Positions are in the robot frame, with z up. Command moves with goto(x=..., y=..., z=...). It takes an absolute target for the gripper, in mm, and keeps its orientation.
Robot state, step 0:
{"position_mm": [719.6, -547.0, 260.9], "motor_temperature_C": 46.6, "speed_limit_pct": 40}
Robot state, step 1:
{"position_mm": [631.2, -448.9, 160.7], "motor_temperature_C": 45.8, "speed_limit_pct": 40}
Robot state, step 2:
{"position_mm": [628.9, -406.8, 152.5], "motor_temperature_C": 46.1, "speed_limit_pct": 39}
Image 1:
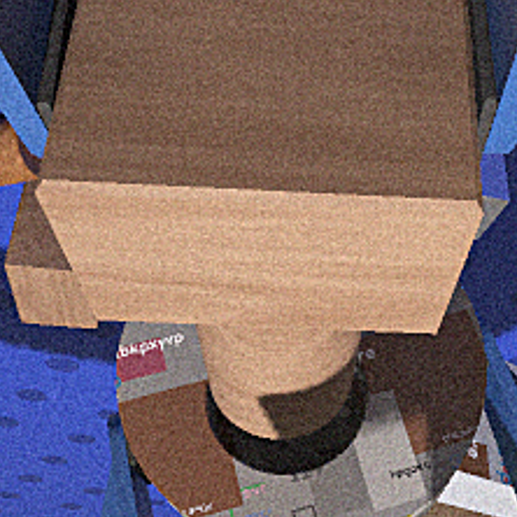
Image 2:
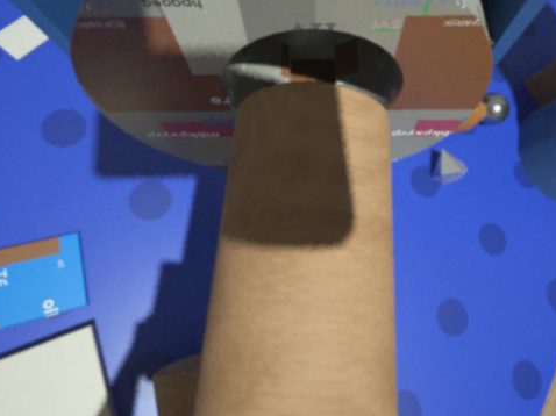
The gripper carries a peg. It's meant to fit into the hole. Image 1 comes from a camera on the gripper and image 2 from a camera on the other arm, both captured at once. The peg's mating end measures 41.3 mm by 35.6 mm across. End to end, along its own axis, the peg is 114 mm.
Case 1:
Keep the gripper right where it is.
goto(x=628.9, y=-406.8, z=152.5)
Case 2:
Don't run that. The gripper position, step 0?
[719.6, -547.0, 260.9]
